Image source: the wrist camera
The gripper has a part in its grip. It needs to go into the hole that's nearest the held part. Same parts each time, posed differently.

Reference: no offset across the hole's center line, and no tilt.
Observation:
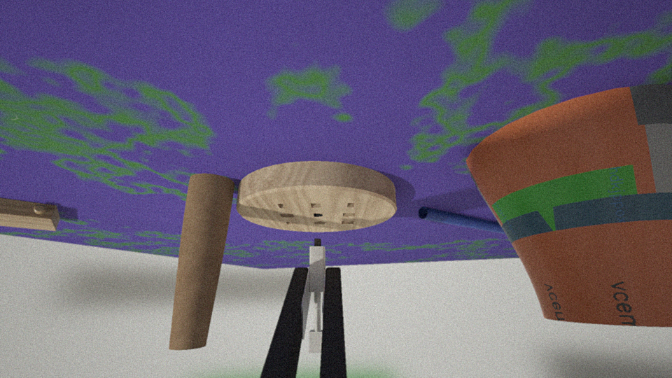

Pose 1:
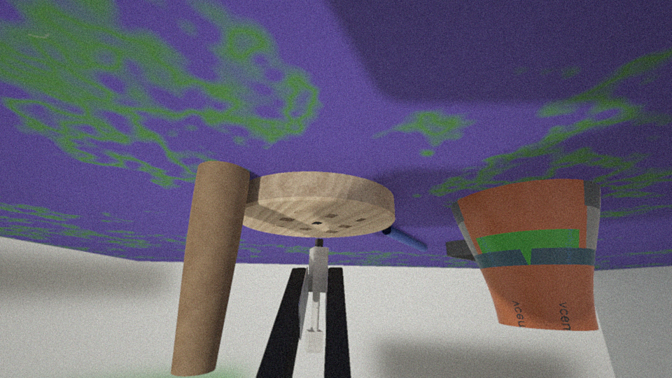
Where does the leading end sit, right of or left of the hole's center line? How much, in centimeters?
right, 0.2 cm
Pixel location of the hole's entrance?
(317, 223)
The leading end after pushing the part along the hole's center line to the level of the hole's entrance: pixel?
(319, 222)
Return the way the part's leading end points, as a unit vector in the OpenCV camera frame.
[0.04, -0.95, 0.32]
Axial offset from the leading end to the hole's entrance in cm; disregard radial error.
1.0 cm

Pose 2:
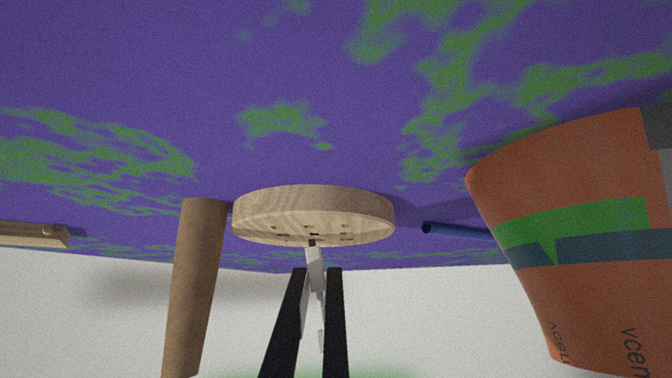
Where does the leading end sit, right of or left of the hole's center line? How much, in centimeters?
left, 0.2 cm
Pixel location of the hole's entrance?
(314, 234)
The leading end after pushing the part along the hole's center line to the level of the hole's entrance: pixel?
(311, 234)
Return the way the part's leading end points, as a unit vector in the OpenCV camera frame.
[-0.17, -0.92, 0.35]
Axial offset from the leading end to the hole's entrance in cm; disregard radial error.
0.3 cm

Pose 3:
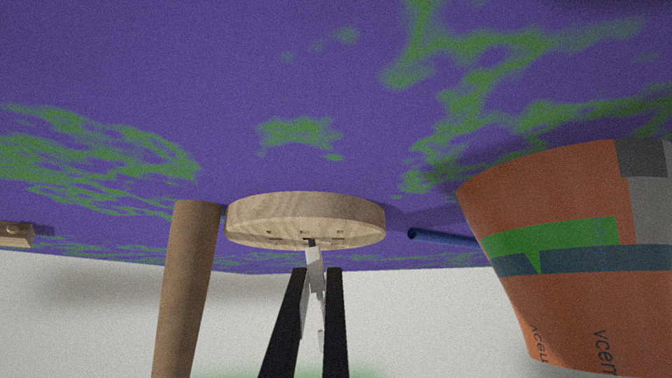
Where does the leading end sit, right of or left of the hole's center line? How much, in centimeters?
right, 0.3 cm
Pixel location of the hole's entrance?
(307, 238)
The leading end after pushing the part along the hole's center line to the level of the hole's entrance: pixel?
(311, 237)
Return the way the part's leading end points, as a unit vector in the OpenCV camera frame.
[-0.17, -0.93, 0.33]
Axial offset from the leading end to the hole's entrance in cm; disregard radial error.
0.1 cm

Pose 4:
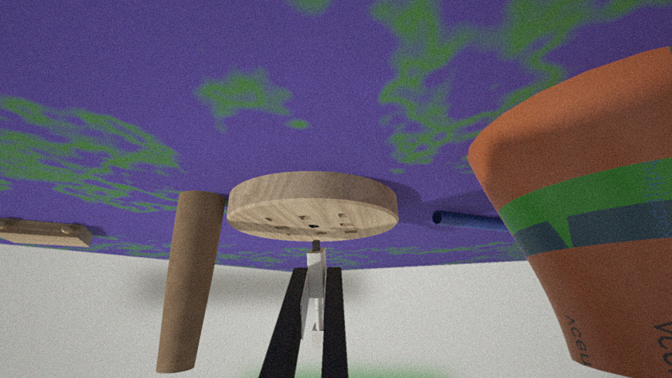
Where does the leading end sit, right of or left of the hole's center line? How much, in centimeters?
right, 0.1 cm
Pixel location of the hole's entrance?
(314, 226)
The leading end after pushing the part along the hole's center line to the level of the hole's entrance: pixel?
(316, 226)
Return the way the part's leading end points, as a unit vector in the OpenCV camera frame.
[-0.04, -1.00, -0.01]
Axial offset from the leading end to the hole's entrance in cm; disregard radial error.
0.8 cm

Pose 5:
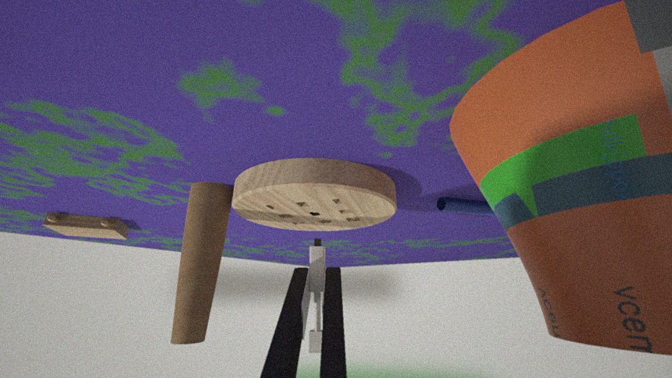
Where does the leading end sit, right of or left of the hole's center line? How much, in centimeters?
right, 0.2 cm
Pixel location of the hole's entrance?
(315, 213)
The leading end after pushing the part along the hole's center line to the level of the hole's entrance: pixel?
(318, 215)
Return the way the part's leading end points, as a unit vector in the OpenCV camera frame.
[-0.01, -0.94, 0.34]
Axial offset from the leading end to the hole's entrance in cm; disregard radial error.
1.5 cm

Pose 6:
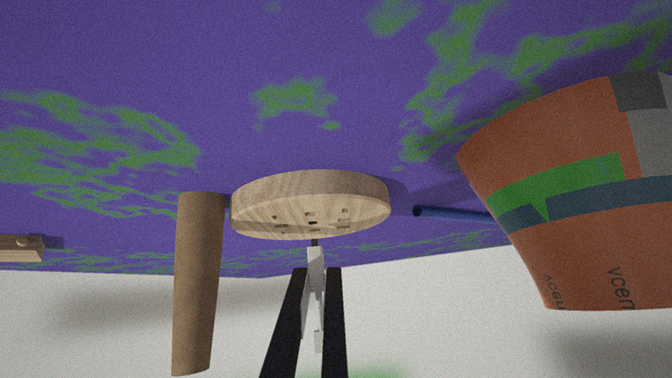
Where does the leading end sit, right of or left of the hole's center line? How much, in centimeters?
0.0 cm
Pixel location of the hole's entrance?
(312, 222)
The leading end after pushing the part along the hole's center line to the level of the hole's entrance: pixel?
(313, 222)
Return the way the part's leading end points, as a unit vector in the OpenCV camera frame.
[-0.10, -0.93, 0.34]
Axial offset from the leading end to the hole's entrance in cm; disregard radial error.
1.0 cm
